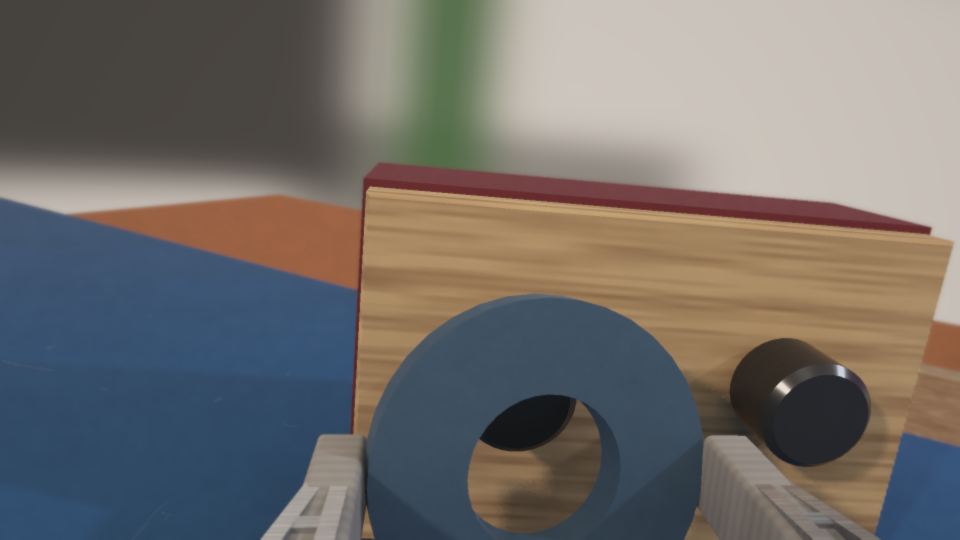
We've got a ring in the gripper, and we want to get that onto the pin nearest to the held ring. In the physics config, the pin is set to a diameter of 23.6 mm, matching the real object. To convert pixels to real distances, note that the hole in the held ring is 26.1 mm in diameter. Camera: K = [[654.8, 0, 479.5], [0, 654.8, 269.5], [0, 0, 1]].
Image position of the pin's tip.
(519, 402)
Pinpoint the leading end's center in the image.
(531, 458)
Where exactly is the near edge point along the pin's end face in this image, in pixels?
(507, 356)
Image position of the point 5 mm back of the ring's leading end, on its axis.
(541, 468)
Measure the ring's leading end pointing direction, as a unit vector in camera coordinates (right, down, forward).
[-0.24, -0.05, 0.97]
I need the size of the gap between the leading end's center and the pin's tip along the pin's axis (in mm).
17
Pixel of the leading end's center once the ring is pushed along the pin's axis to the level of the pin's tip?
(519, 412)
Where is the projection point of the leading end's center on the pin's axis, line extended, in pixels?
(532, 447)
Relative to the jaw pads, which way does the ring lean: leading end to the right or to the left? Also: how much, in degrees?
9° left
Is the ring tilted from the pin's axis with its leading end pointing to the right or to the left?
left
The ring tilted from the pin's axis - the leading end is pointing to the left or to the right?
left
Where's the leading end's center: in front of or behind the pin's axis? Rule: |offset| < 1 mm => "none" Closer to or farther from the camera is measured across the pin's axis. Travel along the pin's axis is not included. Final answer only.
behind
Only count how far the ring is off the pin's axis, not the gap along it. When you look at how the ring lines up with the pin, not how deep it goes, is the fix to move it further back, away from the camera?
No
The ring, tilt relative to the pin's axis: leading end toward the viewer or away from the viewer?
away
